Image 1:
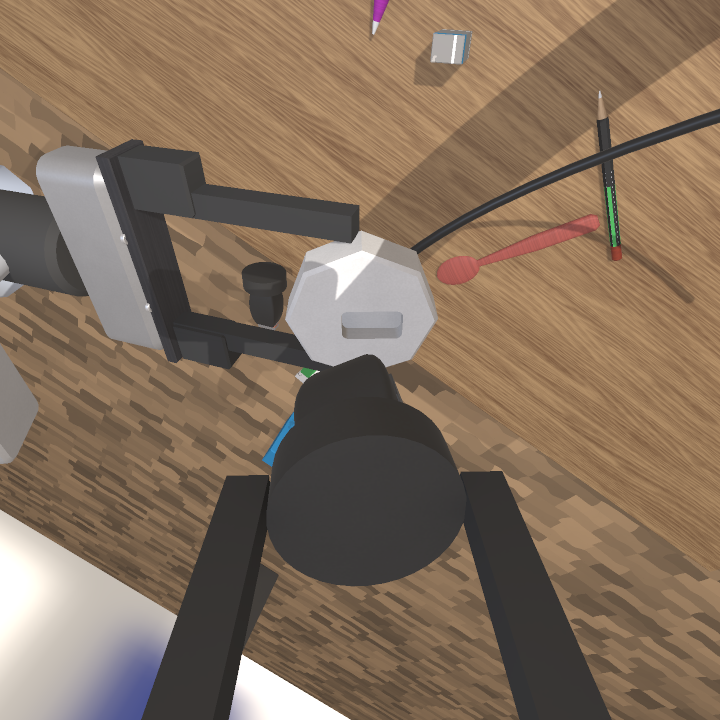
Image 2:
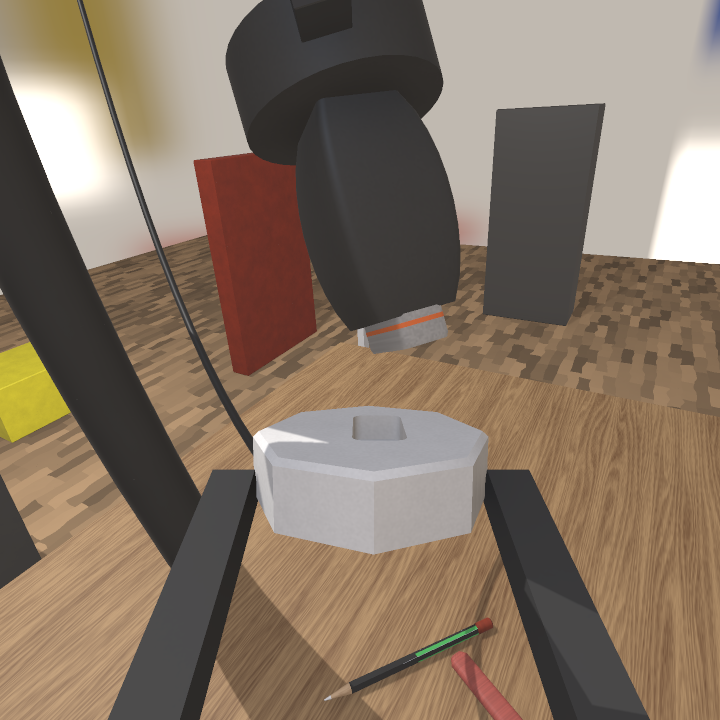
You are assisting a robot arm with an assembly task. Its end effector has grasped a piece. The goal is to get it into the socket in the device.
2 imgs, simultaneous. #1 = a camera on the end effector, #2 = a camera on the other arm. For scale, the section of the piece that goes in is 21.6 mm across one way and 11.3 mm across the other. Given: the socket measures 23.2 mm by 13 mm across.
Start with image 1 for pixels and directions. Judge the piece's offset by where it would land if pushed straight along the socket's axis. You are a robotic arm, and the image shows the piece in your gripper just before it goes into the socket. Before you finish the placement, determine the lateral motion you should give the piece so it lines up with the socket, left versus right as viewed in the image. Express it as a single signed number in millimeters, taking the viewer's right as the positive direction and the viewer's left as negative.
+8.9 mm
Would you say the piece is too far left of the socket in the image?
Yes
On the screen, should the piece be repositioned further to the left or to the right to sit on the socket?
It should be repositioned further to the right.
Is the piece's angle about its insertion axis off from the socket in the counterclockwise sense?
Yes.
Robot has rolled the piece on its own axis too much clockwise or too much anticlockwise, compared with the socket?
anticlockwise
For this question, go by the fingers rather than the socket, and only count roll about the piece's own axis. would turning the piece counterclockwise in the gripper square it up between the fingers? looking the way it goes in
no
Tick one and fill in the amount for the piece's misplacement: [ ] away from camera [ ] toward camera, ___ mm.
Away from camera, 6.3 mm
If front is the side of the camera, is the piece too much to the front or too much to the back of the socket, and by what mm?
Too much to the back, 6.3 mm.
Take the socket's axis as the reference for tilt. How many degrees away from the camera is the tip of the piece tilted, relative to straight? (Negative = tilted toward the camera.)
16°
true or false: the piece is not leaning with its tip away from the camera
false
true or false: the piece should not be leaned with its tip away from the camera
true
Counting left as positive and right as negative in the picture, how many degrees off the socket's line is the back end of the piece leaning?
-5°
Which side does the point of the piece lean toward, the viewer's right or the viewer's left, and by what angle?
The viewer's left, 5°
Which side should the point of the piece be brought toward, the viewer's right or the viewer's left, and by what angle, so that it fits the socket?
The viewer's right, 5°
